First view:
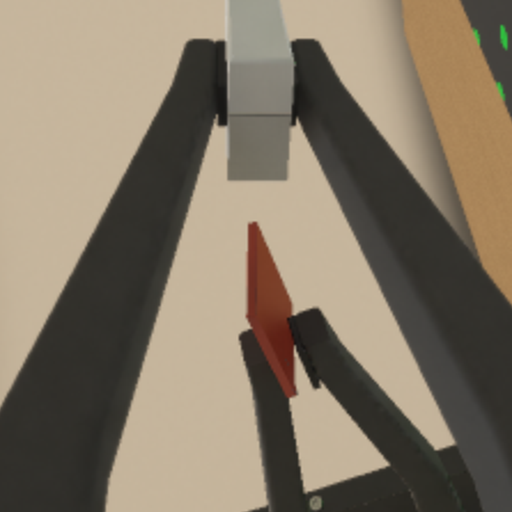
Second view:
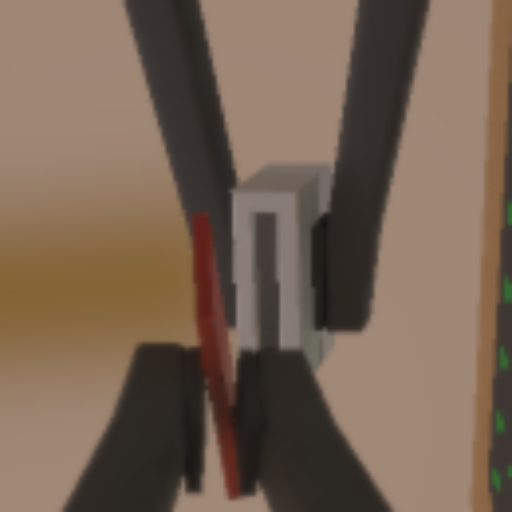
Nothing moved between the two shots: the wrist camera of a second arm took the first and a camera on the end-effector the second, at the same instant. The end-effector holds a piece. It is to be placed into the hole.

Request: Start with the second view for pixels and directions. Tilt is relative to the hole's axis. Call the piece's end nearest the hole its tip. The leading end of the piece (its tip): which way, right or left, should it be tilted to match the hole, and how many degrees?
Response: Right, 19°

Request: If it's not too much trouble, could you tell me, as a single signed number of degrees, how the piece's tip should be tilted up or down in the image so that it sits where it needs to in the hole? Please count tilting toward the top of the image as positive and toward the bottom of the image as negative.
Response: -8°

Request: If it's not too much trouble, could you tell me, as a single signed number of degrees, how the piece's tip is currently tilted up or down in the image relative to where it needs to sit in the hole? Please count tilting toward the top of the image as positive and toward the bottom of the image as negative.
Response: +8°

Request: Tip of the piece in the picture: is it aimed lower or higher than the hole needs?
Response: higher

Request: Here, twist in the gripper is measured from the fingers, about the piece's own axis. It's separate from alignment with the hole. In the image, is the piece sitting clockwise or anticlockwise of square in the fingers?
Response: anticlockwise

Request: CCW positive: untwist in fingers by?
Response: -13°

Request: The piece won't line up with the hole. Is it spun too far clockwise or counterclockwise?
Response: It's spun 5° too far counterclockwise.

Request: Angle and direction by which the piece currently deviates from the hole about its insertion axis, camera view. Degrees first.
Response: 5° counterclockwise

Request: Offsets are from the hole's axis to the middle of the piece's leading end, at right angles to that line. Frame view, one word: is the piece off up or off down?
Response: up
